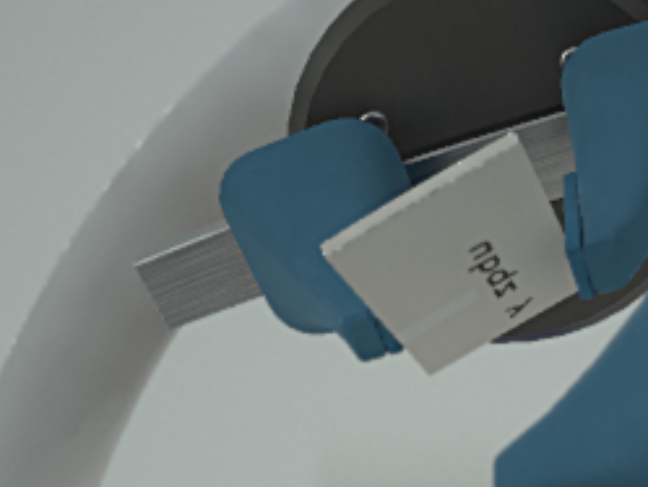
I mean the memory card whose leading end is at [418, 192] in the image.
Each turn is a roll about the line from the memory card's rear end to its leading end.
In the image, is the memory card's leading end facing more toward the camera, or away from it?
Toward

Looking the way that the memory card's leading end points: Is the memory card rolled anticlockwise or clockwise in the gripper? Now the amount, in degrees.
Clockwise, 16.6°

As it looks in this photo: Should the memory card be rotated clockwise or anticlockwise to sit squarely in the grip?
Clockwise

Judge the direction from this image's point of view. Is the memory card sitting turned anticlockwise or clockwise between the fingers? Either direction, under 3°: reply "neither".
Anticlockwise

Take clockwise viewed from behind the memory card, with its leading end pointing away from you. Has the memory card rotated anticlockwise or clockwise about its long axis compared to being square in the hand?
Clockwise
